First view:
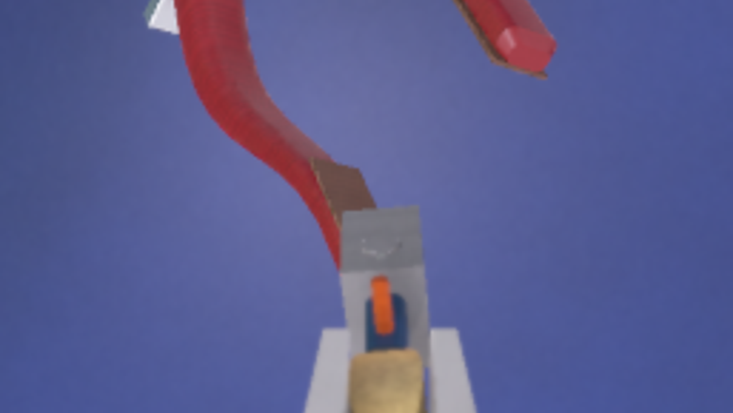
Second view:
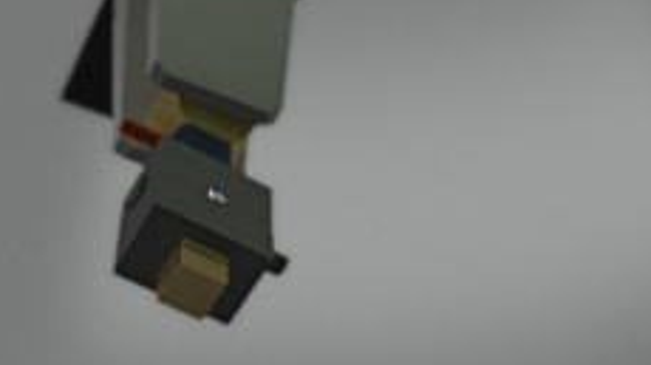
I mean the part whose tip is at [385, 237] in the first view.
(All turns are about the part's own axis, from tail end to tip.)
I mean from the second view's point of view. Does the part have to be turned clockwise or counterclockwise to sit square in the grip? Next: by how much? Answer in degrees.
6° counterclockwise
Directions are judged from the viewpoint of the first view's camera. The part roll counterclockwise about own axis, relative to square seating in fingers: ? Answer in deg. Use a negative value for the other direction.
6
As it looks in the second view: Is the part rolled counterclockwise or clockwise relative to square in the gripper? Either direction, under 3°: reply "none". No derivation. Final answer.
Clockwise
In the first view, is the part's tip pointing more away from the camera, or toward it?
Away
